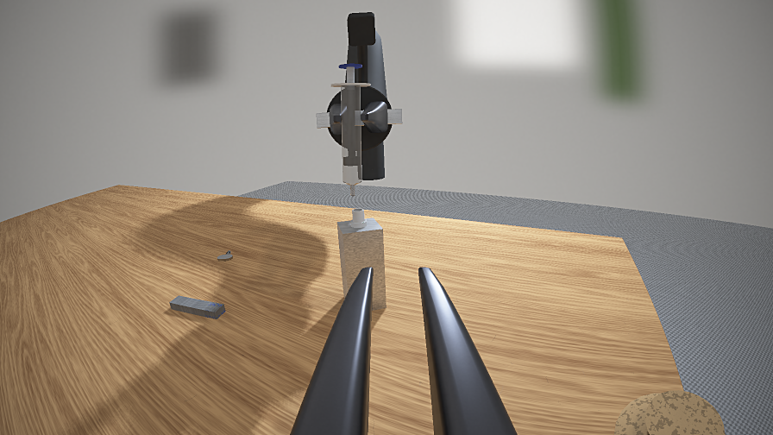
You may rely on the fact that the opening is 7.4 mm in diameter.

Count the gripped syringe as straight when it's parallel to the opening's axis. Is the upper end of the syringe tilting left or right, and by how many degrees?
Right, 2 degrees
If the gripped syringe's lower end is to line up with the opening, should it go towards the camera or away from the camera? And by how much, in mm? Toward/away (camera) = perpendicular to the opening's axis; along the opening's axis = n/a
Hard to tell from this view: somewhere between 1 mm away and 15 mm away. A closer look or another angle would help.
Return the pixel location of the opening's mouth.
(358, 209)
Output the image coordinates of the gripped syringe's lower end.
(352, 195)
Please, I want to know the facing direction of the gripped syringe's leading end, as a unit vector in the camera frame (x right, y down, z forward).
[0.01, 0.96, 0.29]
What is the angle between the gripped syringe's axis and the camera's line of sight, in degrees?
77°
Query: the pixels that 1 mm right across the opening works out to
1.2
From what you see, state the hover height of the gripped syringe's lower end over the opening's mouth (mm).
13 mm
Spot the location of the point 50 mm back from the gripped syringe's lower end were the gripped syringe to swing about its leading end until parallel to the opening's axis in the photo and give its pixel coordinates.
(349, 134)
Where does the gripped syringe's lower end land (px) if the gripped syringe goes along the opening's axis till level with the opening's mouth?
(353, 211)
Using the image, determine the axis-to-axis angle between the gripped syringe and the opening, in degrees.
2°
